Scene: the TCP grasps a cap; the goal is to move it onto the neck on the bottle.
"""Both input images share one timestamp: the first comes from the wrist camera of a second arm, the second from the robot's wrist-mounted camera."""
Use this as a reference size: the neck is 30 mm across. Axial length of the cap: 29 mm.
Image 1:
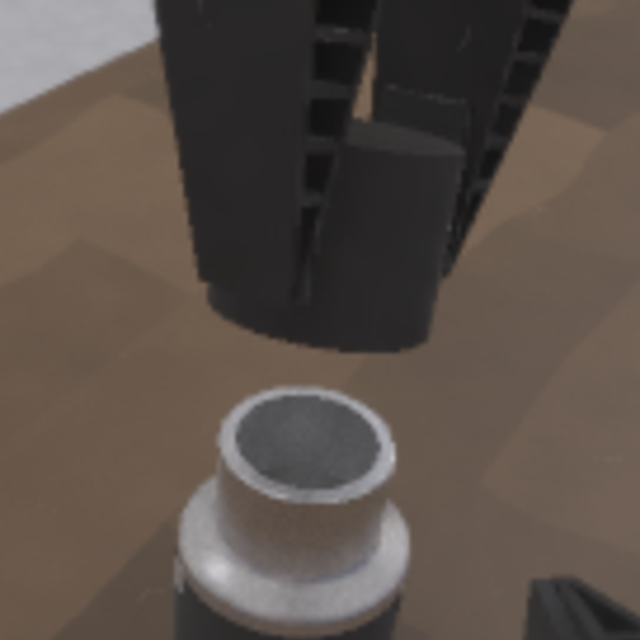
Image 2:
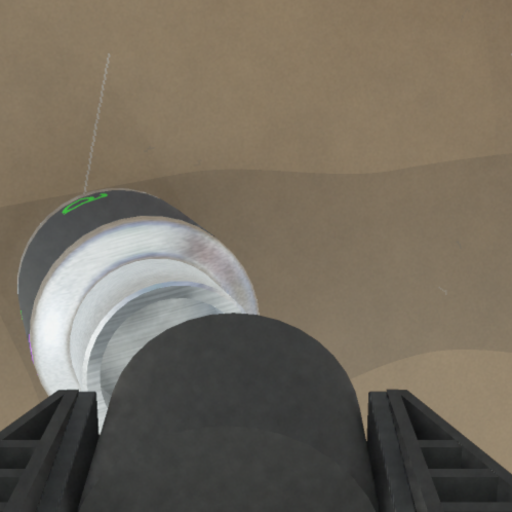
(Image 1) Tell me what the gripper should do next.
Tilt the cap's rear end 3° left and 19° towards the camera, pivoting on its leading end. Shift the cap 0.9 mm right and 2.2 mm away from the camera. Then guide it straight on.
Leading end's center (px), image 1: [318, 315]
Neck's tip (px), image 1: [308, 440]
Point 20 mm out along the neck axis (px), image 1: [320, 344]
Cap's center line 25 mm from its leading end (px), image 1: [345, 156]
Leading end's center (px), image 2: [234, 428]
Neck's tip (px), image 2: [175, 372]
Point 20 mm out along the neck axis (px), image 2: [205, 415]
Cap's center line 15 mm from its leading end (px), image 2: [231, 491]
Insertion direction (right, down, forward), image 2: [-0.29, -0.18, 0.94]
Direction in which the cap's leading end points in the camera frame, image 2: [0.00, -0.33, 0.94]
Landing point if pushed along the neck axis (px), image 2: [189, 367]
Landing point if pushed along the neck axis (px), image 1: [301, 447]
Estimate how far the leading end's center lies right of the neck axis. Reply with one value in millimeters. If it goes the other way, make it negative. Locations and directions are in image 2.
2.3
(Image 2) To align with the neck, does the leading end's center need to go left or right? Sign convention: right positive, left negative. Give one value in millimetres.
-2.3
